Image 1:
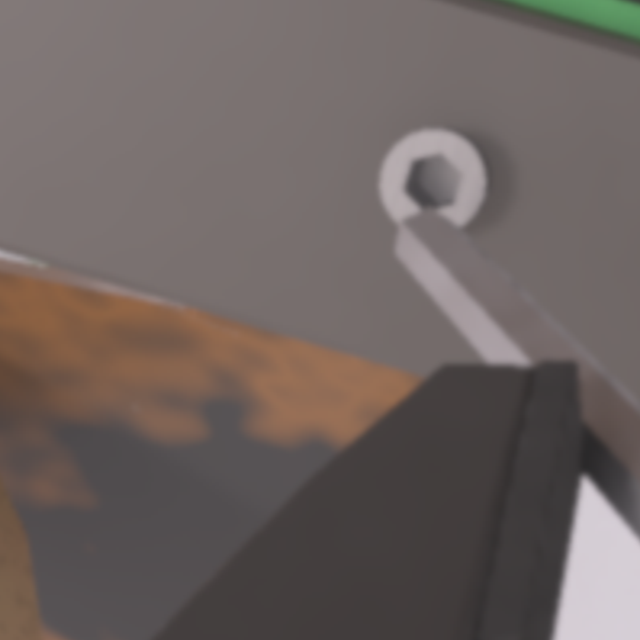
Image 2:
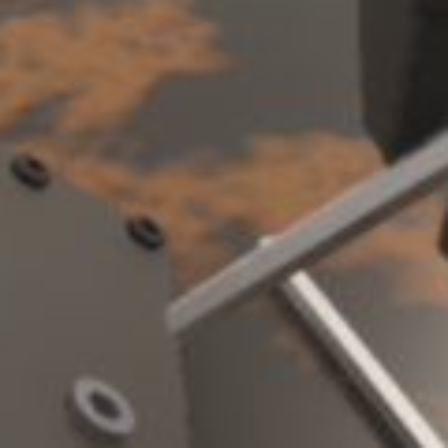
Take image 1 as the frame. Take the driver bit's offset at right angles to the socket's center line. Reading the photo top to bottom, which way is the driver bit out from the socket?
Toward the bottom
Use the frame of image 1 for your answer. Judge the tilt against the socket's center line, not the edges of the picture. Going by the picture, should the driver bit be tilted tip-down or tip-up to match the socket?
tip-down
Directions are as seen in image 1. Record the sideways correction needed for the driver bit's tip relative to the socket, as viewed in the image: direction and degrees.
Right, 27°
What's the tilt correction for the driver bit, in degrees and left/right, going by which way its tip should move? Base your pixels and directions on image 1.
27° right
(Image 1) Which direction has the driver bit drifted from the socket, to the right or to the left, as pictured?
It has drifted to the right.
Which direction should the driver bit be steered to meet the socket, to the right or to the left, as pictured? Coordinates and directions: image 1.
It should be steered to the left.
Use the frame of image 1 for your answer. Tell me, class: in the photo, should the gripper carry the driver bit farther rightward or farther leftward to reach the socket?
It should carry it farther leftward.
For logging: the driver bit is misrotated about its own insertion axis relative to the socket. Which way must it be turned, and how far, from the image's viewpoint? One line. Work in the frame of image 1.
clockwise 8 degrees
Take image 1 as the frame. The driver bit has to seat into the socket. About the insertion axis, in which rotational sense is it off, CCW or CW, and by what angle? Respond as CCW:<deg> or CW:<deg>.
CCW:8
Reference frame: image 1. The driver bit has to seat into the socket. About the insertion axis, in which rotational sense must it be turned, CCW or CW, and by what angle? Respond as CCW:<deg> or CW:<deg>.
CW:8
